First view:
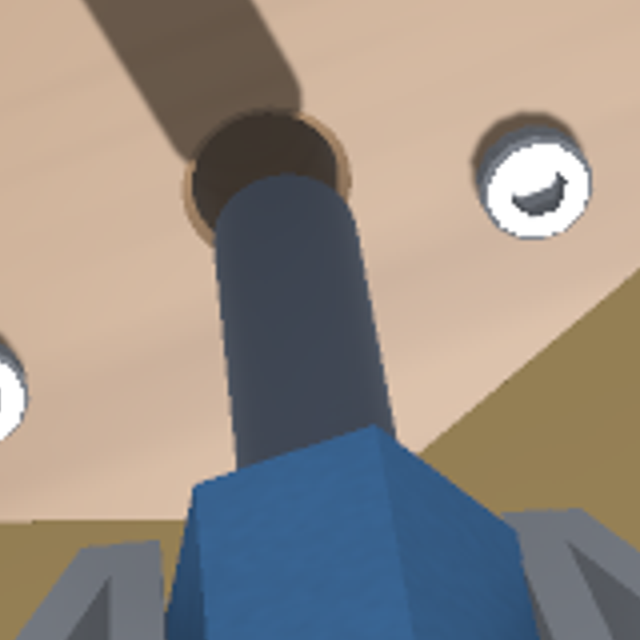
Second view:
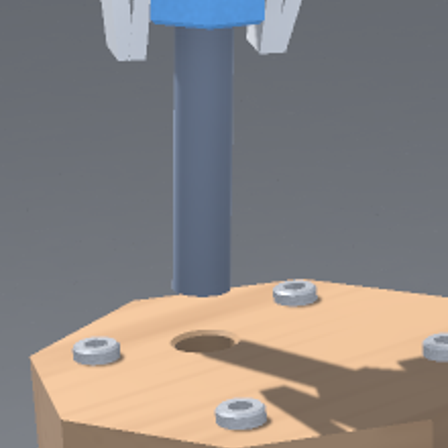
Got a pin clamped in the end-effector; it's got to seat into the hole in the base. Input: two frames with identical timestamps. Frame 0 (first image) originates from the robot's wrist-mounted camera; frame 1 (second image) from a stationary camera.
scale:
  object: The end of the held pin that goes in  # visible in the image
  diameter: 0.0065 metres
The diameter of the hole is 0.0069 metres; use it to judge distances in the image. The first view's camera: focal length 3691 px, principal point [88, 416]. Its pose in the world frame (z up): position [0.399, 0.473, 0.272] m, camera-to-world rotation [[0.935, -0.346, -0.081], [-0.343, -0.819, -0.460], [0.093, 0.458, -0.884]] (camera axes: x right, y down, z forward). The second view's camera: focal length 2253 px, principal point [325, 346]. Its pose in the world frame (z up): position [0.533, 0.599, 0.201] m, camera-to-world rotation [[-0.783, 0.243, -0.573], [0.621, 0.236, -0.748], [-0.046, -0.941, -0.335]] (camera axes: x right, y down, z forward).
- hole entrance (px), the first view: [266, 185]
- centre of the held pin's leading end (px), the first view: [285, 240]
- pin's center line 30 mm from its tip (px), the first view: [334, 576]
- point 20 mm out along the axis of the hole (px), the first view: [332, 379]
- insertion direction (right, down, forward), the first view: [-0.09, -0.46, 0.88]
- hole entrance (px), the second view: [204, 340]
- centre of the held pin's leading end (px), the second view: [201, 288]
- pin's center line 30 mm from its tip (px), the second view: [204, 22]
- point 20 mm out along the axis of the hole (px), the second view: [193, 170]
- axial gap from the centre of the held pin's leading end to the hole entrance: 6 mm
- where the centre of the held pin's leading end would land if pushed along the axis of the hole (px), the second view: [205, 341]
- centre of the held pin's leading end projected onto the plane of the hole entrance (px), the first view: [266, 184]

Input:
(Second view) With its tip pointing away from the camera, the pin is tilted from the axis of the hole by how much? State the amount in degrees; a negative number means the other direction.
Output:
-1.3
